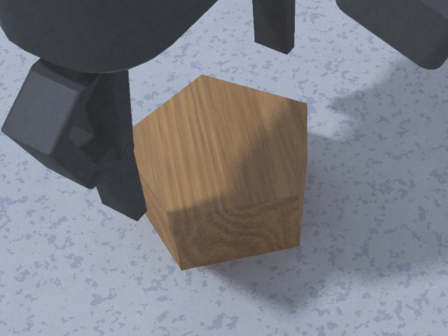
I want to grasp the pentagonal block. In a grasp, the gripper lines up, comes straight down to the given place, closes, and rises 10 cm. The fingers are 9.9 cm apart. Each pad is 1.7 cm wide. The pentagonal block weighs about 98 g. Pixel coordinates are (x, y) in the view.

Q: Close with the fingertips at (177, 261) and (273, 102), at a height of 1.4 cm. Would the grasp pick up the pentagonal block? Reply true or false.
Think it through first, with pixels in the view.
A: Way in: clear.
The fingers overlap it by 2.1 cm from their tips.
Width at the pads: 7.9 cm
Once gripped, the pads press on it head-on.
Weight: about 98 g
Center of mass: (222, 170), 0.6 cm horizontally from the middle of where it's gripped
The pads can hold that.
Answer: true
